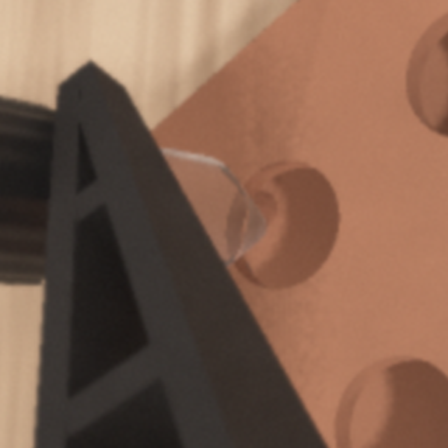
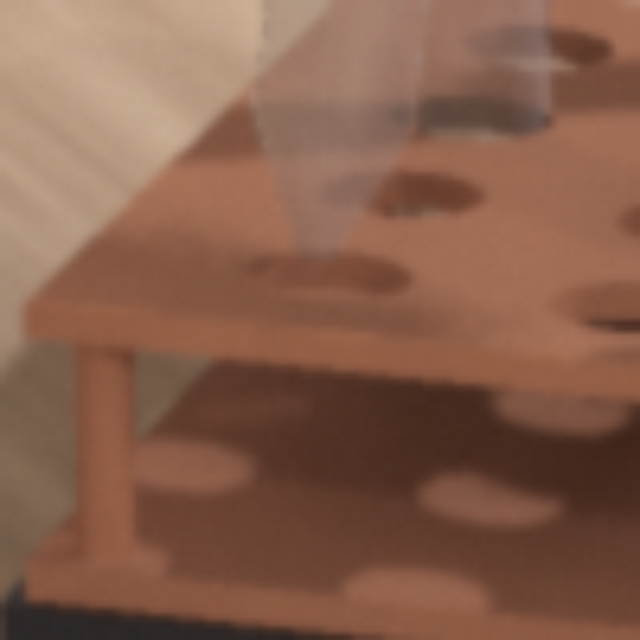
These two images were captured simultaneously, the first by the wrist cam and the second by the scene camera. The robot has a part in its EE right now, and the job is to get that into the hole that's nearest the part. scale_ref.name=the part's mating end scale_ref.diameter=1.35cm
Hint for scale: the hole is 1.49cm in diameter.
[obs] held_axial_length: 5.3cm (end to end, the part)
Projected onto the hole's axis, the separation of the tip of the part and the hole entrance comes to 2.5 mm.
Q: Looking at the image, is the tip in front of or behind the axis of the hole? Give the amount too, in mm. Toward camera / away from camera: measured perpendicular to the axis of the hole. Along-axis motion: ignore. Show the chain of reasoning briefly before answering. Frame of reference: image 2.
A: Image 2: tip at [316, 252], hole at [326, 275]
Image 1: tip at [254, 227], hole at [281, 224]
Let g be the gap along the axis, d the offset away from image 2's camera, and s the offset to the right in image 2
s ≈ -0.9 mm
In image 2 it looks 1.9 mm out along the axis: 0.96 g + 0.28 d = 1.9
In image 1 it looks 1.4 mm across the axis (down is positive): -0.94 d + 0.34 s = 1.4
Solving: g = 2.5 mm, d = -1.8 mm
=> In front, 1.8 mm
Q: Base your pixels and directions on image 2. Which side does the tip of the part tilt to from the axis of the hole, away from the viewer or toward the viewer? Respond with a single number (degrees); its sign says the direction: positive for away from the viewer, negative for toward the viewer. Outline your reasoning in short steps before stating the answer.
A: If it were straight, the part would be seen about 74° from end-on
It's seen about 69° from end-on
Its tail end leans 74 - 69 = 5° toward the viewer, so its tip points away from the viewer
=> 5
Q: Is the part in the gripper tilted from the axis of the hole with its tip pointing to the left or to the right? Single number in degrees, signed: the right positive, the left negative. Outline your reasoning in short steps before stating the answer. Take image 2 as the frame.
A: Tip at [316, 252]
20 mm back along its center line: [342, 30]
If it were straight, that would be at [319, 22]
The difference has a component of 24.0 px to the right
At about 11.95 px/mm, that's 24.0 / 11.95 = 2.0 mm
Its tail end leans asin(2.0 / 20) = 6° that way, so its tip points to the left
=> -6
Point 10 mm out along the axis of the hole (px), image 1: [231, 205]
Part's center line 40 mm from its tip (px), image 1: [21, 193]
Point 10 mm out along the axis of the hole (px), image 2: [327, 161]
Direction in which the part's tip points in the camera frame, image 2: [-0.18, 0.86, 0.48]
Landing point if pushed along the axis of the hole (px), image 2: [315, 281]
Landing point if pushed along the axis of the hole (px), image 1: [266, 231]
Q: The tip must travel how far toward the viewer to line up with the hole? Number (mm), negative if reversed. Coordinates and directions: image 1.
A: 1.5
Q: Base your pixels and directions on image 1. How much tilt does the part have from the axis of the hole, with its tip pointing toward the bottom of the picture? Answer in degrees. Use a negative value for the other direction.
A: -7
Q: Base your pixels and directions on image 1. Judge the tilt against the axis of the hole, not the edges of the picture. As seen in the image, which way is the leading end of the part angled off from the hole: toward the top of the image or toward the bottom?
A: top
